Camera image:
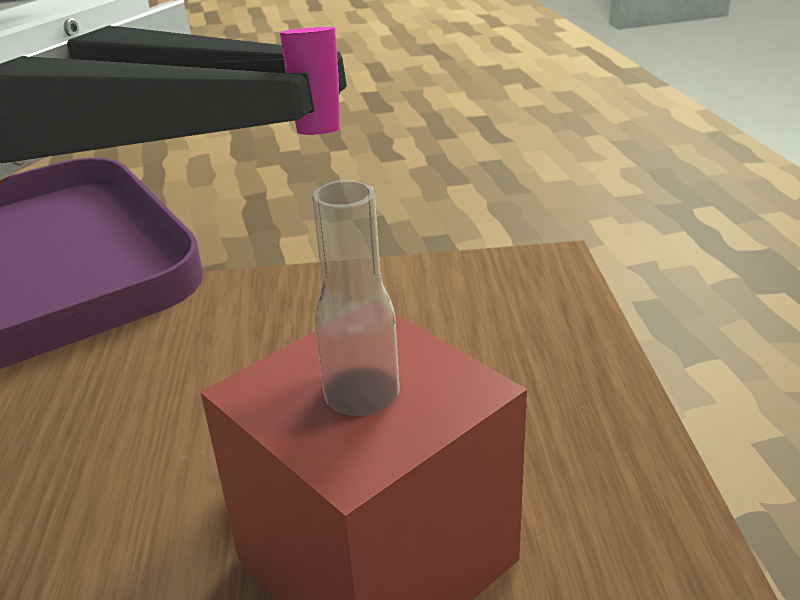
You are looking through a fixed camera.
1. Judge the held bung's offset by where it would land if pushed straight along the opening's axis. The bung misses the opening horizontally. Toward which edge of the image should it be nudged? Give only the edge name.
right
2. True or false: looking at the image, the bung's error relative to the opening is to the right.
False
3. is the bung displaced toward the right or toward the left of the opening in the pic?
toward the left
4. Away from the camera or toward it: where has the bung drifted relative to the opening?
Away from it
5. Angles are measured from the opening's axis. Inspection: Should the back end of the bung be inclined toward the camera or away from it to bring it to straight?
The back end should be inclined 10.8° toward the camera.
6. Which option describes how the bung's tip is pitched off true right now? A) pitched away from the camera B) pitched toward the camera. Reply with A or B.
B
